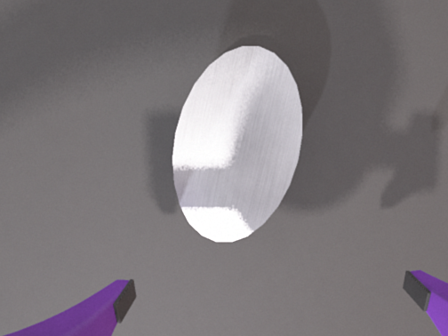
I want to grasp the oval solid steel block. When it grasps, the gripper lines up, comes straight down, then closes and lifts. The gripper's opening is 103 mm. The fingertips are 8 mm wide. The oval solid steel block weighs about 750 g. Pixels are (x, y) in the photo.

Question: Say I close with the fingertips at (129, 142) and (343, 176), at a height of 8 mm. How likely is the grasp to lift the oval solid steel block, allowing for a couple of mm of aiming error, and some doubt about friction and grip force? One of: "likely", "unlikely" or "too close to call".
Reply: likely
